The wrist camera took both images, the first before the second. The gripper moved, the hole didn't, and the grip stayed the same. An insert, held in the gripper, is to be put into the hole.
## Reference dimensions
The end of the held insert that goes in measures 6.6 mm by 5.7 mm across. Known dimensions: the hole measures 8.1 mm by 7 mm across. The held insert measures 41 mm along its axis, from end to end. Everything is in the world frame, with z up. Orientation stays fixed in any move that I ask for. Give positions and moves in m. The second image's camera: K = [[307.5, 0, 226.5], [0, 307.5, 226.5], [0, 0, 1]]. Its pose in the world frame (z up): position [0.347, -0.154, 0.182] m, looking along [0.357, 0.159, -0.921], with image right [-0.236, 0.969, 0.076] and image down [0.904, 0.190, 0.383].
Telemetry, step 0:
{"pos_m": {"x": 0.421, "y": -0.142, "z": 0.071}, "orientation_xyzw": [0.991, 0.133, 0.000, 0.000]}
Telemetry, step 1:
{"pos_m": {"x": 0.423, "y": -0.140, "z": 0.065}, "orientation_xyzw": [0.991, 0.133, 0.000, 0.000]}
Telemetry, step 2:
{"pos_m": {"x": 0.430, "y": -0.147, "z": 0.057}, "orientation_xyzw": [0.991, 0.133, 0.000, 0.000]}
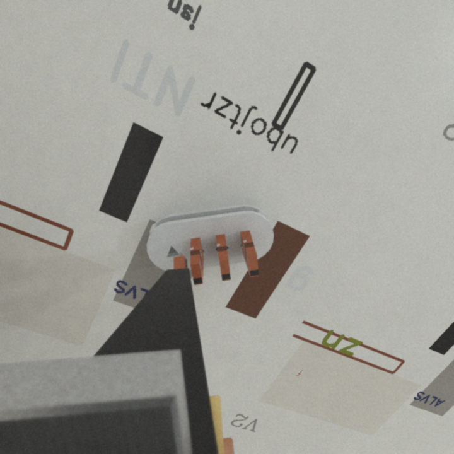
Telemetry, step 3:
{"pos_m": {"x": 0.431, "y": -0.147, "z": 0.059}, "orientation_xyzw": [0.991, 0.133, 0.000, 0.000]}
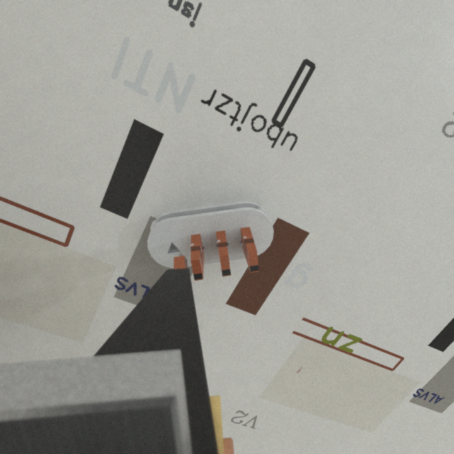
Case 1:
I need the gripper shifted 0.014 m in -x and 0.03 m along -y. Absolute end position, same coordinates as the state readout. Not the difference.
{"x": 0.417, "y": -0.177, "z": 0.059}
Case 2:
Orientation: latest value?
[0.991, 0.133, 0.000, 0.000]
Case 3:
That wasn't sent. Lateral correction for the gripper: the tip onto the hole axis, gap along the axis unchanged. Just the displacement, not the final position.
{"x": 0.001, "y": -0.005, "z": 0.000}
